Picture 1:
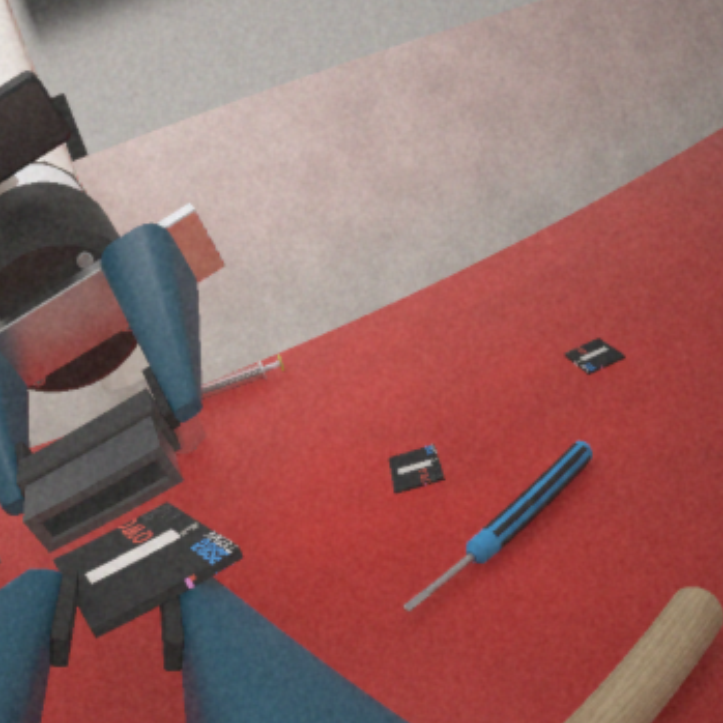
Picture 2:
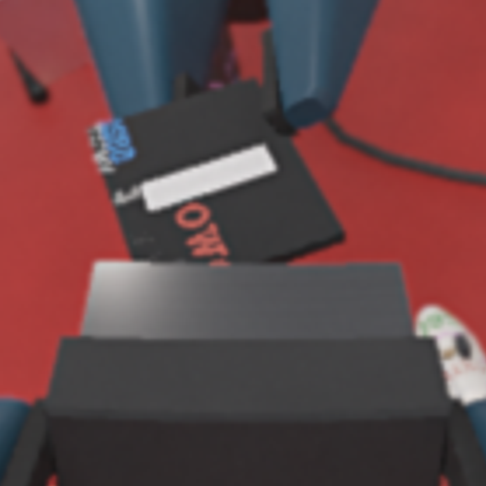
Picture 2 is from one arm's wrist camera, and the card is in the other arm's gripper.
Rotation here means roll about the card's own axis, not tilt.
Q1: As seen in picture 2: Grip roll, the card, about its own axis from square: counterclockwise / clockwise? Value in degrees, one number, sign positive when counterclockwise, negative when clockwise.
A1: -26
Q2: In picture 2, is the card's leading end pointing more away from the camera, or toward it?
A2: toward
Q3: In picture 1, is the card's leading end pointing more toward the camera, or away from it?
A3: away
